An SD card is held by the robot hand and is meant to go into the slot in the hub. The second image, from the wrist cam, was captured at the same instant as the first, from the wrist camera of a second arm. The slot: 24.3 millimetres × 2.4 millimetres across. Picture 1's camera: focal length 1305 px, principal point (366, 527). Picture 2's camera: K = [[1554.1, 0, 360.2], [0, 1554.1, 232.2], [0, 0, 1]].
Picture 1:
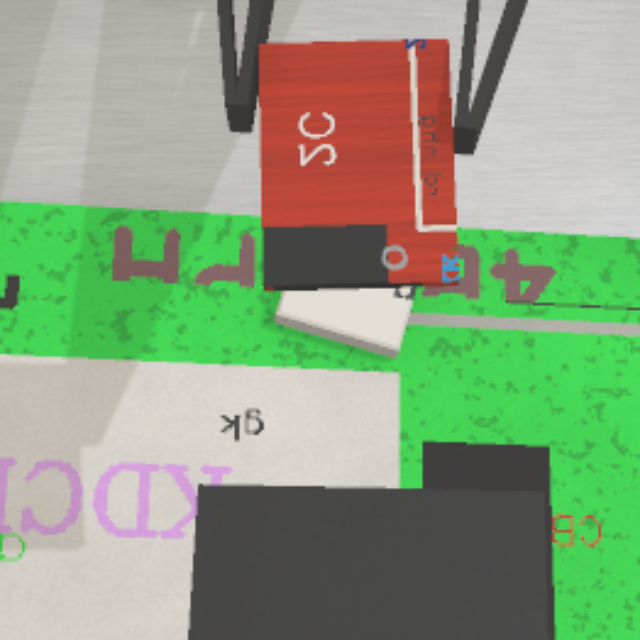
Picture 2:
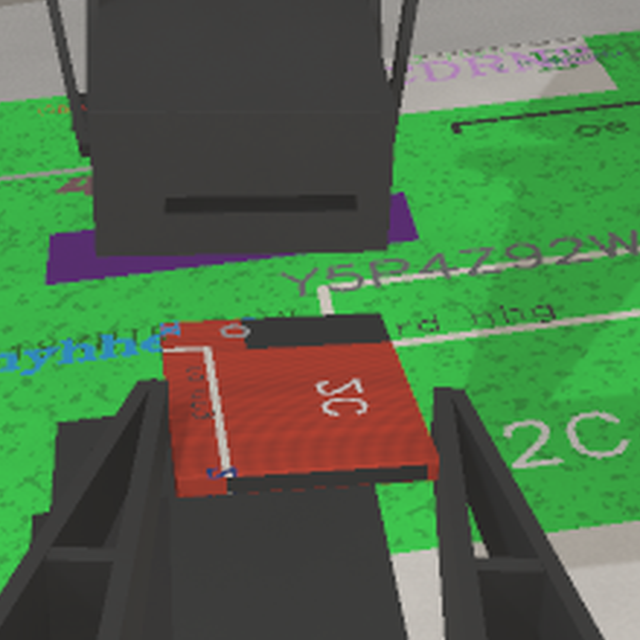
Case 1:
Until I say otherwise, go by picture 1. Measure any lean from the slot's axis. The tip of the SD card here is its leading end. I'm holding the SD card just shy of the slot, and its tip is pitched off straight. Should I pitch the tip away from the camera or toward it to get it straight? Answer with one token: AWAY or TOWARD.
TOWARD
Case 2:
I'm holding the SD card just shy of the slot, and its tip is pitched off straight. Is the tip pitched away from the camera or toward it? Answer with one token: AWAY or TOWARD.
AWAY
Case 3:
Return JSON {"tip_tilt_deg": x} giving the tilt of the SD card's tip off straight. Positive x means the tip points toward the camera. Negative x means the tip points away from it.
{"tip_tilt_deg": -9}
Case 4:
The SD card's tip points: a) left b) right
b
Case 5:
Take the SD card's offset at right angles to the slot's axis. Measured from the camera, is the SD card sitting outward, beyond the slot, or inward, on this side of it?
Inward
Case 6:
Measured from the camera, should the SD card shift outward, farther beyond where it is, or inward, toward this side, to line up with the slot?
Outward
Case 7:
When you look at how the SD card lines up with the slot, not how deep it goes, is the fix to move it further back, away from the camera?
Yes
